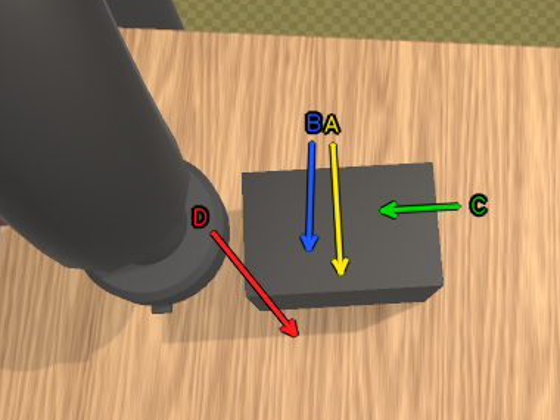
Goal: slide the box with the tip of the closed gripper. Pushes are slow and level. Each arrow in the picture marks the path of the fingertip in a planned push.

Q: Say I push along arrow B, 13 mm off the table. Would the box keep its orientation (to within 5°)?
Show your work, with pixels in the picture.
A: The push goes from (311, 143) to (308, 248).
In the picture, it goes mostly down.
The center of mass is at (340, 242). Projected to the push's height, it's at (339, 250).
The push's line passes left of the center of mass.
Pushing down, left of the center of mass, turns it counterclockwise.
Answer: No
